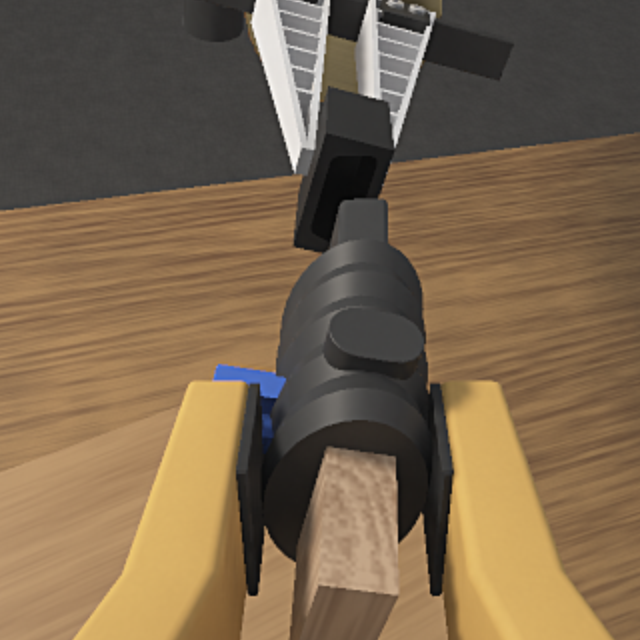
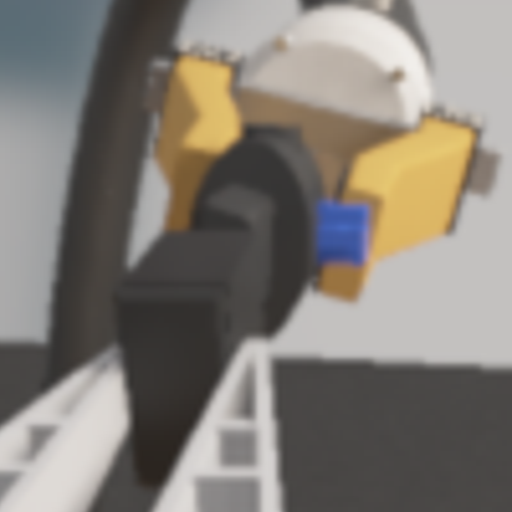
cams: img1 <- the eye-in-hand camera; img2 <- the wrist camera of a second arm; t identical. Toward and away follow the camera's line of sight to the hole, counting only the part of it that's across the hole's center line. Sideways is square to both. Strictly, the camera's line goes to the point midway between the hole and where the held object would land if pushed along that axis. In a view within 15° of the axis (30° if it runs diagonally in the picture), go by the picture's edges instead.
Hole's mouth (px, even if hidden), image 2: [215, 321]
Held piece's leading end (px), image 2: [223, 271]
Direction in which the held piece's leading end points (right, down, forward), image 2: [0.00, 0.23, -0.97]
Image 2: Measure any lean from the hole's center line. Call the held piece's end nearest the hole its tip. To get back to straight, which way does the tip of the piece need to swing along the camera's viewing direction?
Away from the camera
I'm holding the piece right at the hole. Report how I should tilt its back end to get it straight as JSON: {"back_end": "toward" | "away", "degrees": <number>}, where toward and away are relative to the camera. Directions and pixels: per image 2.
{"back_end": "toward", "degrees": 6.3}
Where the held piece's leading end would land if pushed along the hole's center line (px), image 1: [353, 194]
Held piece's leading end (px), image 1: [353, 239]
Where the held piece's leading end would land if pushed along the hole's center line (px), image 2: [202, 308]
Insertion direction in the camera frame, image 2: [0.00, 0.35, -0.94]
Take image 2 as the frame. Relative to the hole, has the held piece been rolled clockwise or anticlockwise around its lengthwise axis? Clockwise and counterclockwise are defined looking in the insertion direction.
Anticlockwise
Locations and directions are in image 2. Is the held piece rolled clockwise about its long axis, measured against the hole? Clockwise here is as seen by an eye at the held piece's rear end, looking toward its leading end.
No
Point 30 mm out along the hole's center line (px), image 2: [248, 259]
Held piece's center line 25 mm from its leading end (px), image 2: [250, 244]
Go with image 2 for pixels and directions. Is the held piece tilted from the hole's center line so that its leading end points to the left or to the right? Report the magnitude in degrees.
3.7 deg left
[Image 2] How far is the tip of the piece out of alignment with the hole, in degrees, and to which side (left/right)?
3.7 degrees, left
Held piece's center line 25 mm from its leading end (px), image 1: [350, 336]
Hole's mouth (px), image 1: [341, 200]
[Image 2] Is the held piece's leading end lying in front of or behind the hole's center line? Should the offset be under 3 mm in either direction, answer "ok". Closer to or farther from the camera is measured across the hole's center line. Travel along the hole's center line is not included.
ok
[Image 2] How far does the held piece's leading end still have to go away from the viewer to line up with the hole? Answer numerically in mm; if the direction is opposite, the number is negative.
0.8
